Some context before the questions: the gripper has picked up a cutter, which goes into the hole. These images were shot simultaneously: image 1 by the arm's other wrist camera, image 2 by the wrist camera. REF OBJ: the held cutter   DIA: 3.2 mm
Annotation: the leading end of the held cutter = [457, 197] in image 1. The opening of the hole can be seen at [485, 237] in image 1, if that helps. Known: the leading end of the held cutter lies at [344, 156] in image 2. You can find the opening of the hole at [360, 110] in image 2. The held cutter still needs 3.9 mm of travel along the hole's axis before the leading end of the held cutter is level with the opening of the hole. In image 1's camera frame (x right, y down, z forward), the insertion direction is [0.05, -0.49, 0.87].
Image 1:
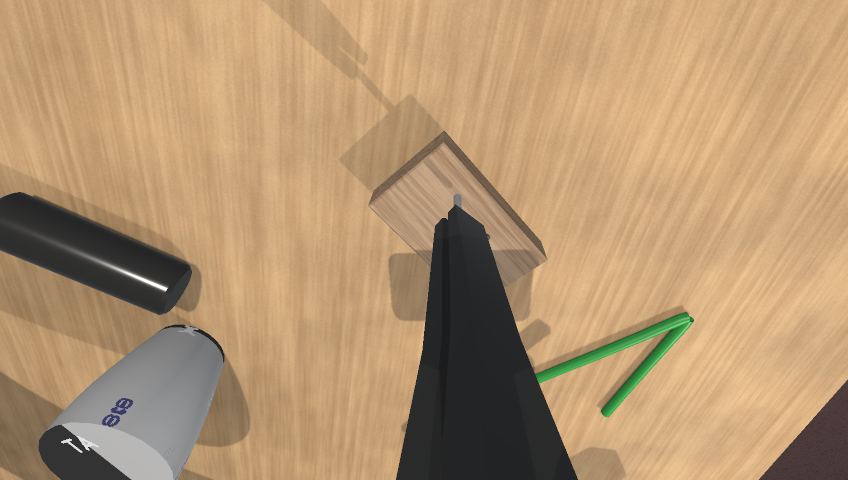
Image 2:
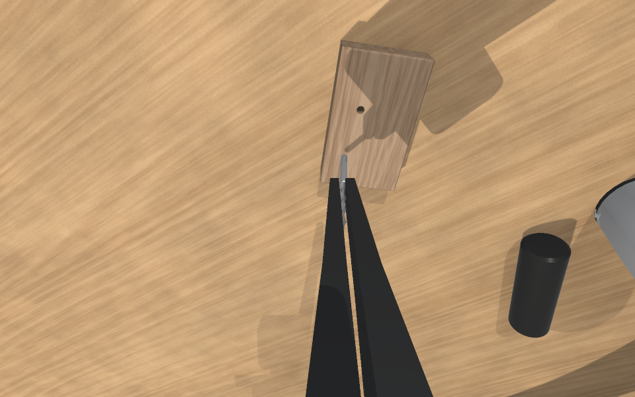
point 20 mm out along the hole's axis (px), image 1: [488, 261]
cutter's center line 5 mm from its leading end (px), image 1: [457, 201]
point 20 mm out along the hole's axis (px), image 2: [364, 125]
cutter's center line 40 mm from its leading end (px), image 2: [343, 202]
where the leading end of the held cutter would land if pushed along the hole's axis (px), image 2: [343, 153]
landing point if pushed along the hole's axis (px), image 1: [457, 193]

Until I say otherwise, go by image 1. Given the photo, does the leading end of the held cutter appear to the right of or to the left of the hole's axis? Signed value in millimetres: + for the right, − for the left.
-10.5

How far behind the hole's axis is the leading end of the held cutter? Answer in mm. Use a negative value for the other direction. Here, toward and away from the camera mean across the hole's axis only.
-22.8

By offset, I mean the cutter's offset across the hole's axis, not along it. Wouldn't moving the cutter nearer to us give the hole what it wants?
No

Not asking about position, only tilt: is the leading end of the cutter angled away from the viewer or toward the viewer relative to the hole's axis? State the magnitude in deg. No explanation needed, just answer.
away, 5°
